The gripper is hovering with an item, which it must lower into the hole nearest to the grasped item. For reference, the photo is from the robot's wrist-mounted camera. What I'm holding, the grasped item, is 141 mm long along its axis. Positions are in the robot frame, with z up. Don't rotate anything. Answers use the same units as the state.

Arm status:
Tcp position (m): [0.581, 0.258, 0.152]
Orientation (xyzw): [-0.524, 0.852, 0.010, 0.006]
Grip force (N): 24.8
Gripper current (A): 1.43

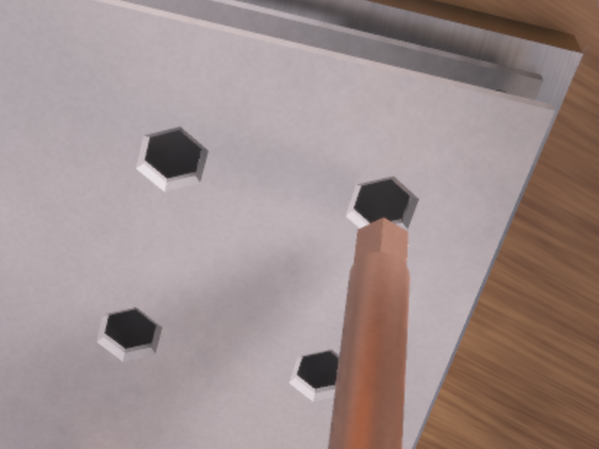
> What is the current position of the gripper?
[0.581, 0.258, 0.152]
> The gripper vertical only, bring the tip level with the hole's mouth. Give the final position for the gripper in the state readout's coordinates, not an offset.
[0.581, 0.258, 0.142]
